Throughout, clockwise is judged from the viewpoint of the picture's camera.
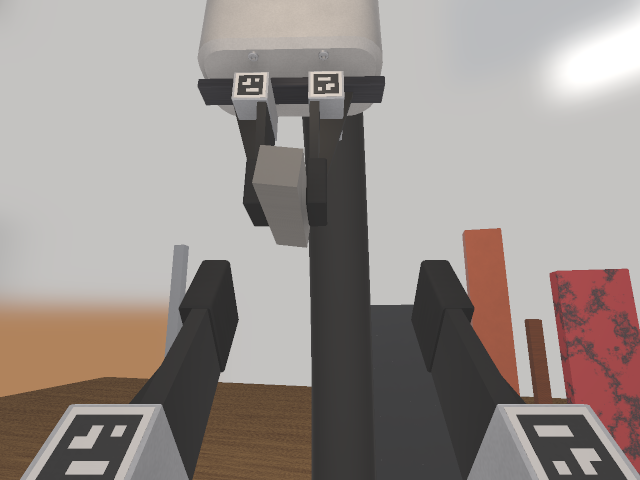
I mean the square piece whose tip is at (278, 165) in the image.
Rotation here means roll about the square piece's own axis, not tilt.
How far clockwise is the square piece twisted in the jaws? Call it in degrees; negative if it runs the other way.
6.9
